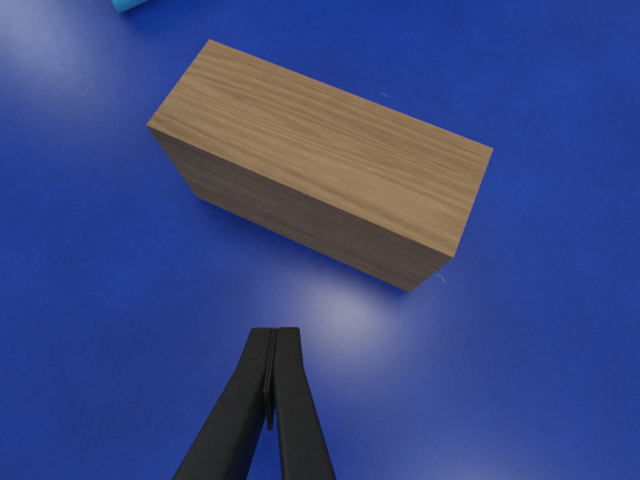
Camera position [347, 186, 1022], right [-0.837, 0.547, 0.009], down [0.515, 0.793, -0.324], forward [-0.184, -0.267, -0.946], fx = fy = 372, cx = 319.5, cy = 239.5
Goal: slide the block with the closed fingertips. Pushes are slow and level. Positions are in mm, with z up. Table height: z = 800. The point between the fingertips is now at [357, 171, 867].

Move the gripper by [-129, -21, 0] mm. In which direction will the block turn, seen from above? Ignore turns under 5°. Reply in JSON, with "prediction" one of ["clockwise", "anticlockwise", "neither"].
{"prediction": "anticlockwise"}
